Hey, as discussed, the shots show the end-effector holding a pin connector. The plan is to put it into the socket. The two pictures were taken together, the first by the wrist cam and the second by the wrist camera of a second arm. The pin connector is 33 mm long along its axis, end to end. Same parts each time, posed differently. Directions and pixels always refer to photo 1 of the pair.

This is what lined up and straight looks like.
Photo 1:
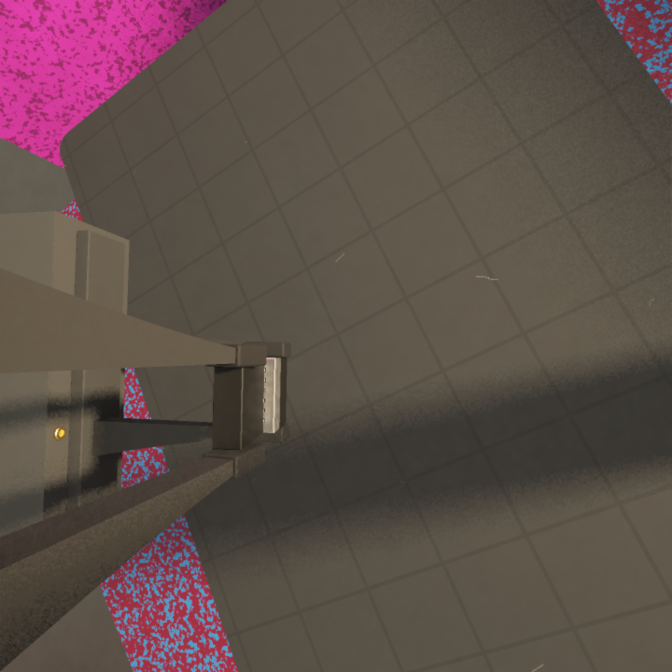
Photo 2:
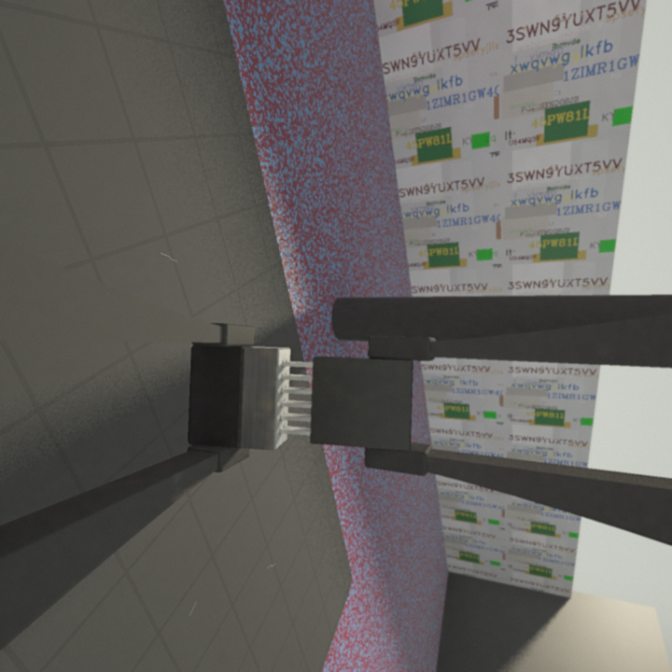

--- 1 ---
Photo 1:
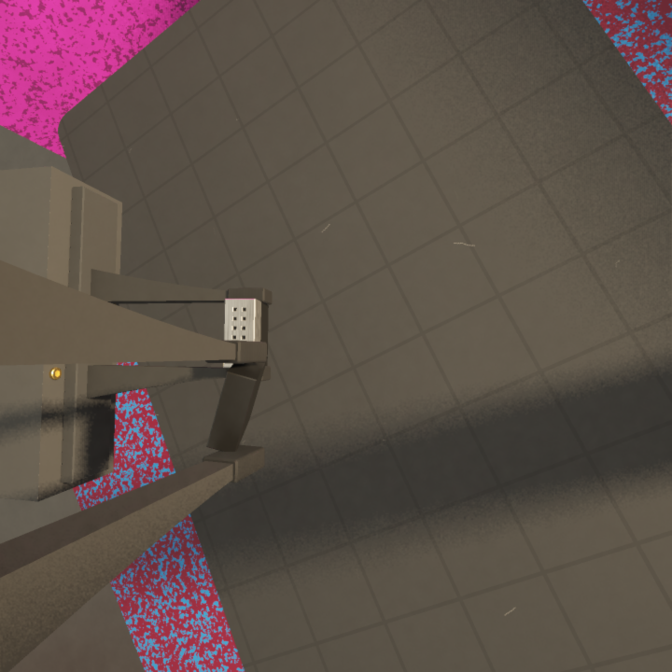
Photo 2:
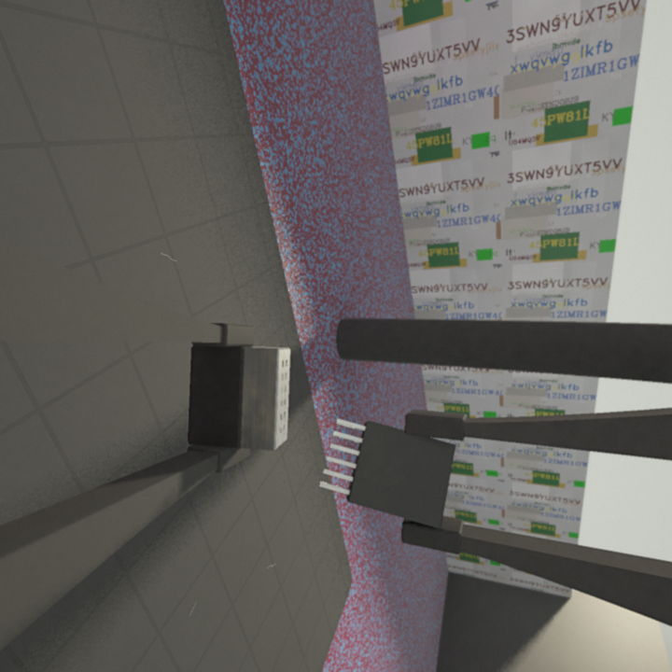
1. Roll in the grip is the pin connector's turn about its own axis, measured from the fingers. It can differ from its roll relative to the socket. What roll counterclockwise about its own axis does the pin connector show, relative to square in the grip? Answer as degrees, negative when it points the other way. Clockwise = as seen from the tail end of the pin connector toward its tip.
-16
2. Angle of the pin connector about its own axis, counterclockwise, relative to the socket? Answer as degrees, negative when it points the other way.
-17
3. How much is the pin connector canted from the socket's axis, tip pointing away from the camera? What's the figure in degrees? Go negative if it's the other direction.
6
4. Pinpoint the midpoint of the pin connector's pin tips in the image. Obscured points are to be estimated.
(250, 377)

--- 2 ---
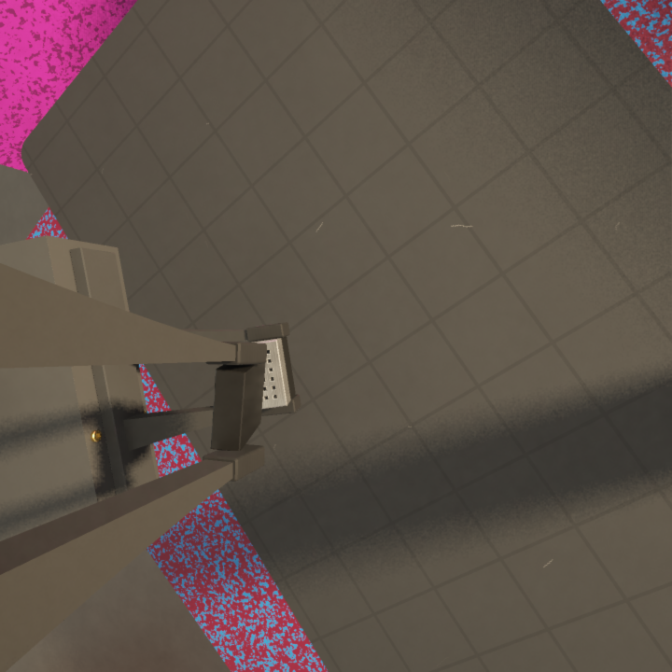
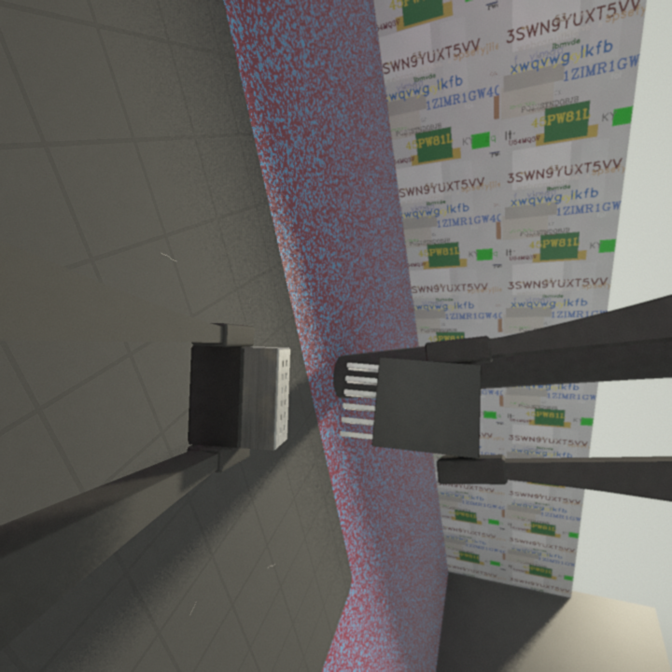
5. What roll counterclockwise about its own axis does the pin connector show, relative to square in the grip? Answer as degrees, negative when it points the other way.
-5
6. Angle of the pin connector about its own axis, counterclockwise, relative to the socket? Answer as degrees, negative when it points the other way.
-14
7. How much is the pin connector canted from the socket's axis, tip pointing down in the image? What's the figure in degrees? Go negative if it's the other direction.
-2
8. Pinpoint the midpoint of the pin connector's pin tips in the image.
(257, 382)
